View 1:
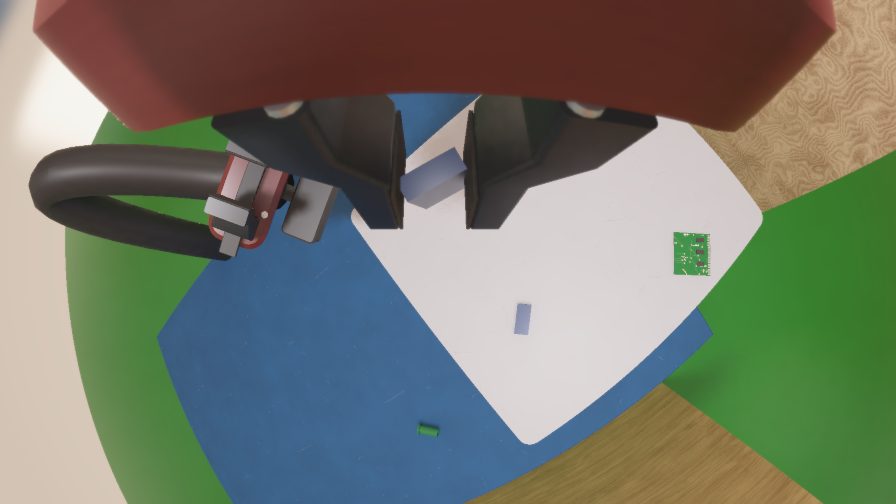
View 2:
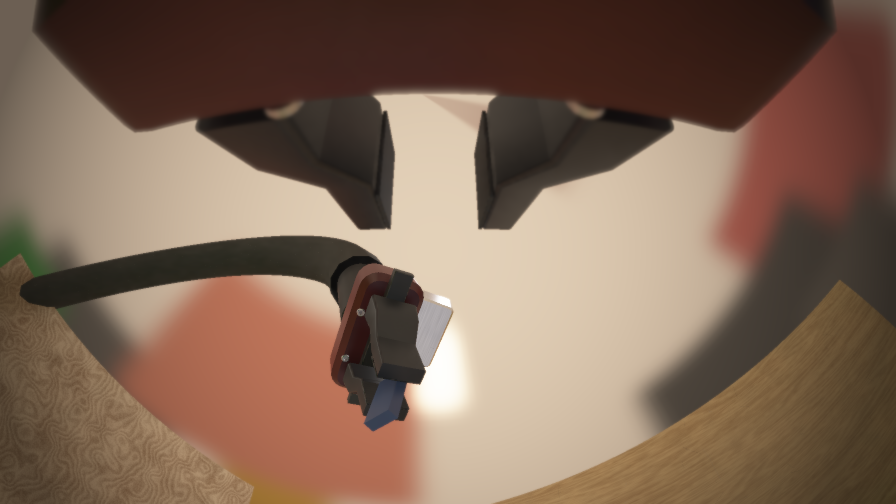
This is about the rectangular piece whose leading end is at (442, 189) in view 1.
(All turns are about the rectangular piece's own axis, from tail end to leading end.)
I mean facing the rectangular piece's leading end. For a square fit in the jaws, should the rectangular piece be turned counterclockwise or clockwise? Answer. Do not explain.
counterclockwise

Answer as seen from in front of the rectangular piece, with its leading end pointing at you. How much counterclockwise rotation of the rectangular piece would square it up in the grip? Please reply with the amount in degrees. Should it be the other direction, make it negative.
29

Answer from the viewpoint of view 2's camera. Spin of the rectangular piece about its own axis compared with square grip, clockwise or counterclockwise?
clockwise

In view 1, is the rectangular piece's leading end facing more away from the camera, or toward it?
away
